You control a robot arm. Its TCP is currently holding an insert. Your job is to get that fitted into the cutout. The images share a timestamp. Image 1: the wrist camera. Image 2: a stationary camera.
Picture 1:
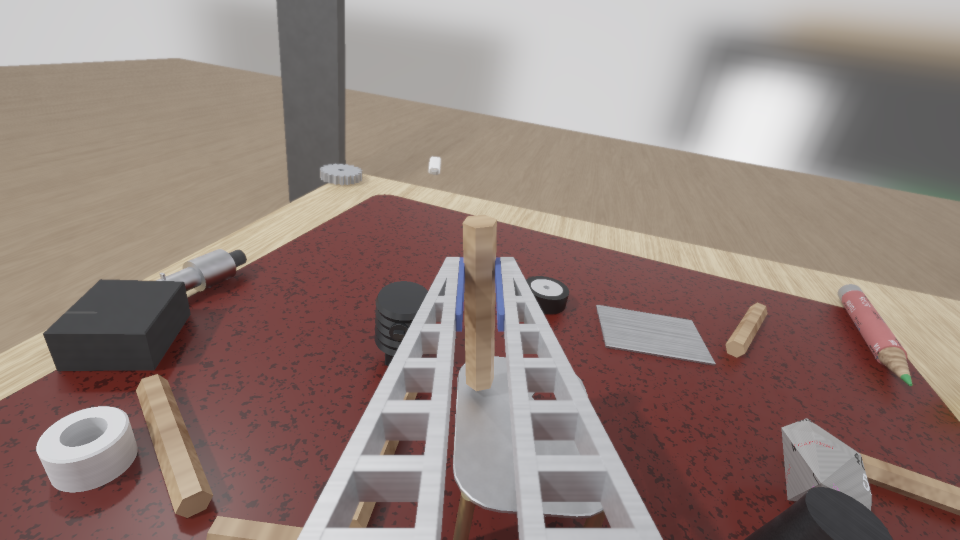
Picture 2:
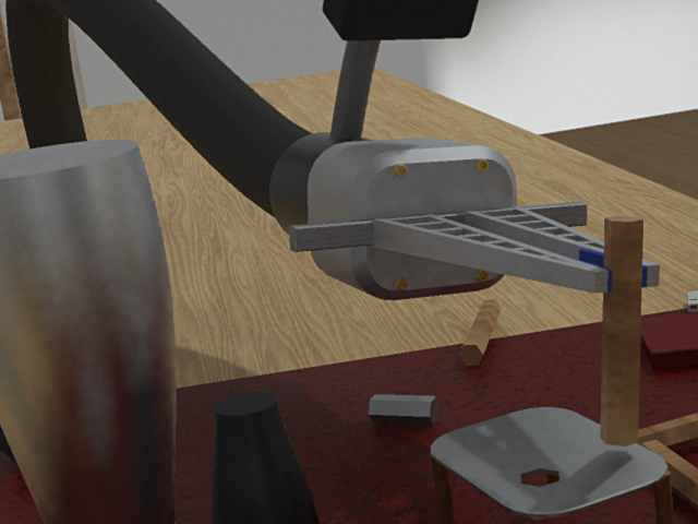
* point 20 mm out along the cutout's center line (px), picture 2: (533, 413)
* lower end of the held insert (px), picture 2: (618, 440)
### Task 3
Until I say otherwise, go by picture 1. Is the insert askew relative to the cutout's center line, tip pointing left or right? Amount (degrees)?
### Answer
right, 7°
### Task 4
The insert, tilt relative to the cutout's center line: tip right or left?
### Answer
right
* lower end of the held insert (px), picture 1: (479, 381)
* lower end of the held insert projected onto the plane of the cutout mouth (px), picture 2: (620, 453)
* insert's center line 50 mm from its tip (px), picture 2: (622, 276)
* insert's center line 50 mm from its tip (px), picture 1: (479, 268)
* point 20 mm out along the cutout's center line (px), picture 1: (558, 358)
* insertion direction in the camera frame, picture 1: [-0.13, 0.87, 0.47]
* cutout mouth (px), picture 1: (547, 398)
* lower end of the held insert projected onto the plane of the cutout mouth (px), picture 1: (478, 389)
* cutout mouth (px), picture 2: (539, 477)
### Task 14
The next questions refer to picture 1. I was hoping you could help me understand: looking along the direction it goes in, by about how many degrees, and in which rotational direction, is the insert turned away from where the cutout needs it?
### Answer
15° counterclockwise
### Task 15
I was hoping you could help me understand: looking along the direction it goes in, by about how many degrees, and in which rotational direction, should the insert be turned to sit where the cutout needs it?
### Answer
15° clockwise
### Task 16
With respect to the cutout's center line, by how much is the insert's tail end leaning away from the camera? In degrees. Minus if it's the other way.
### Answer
-3
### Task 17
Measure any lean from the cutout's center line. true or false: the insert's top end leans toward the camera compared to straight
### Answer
true
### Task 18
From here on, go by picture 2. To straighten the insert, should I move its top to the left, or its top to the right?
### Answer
Top to the left
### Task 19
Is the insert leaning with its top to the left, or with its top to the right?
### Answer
Top to the right
